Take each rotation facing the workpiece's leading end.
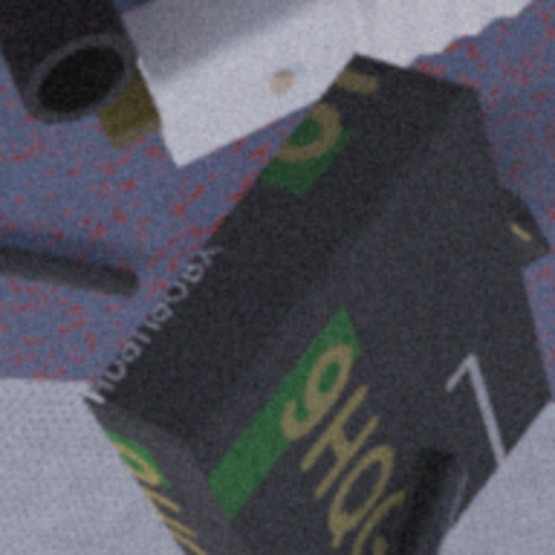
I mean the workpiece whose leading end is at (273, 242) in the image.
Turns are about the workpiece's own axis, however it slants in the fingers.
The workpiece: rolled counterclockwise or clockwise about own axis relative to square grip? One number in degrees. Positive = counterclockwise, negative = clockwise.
-9
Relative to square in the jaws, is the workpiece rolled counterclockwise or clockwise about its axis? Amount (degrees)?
clockwise, 9 deg
